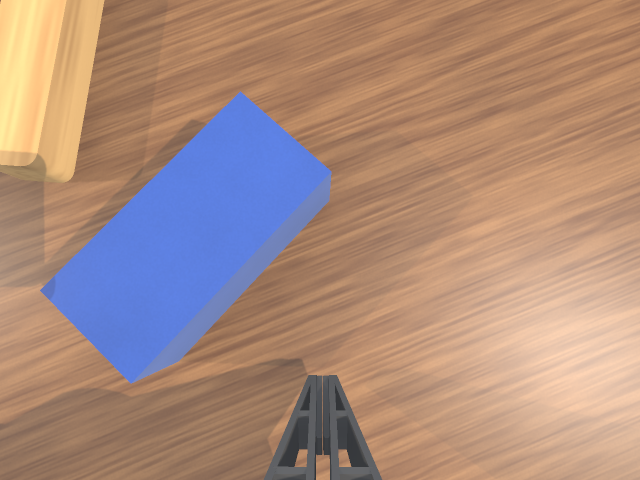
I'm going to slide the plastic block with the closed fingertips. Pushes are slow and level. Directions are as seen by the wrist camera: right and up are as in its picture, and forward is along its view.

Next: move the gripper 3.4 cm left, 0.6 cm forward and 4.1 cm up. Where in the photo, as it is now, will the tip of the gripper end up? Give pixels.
(222, 255)

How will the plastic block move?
It slides along with almost no turn.

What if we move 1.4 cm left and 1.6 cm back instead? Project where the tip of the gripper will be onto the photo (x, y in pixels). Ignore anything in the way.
(274, 403)
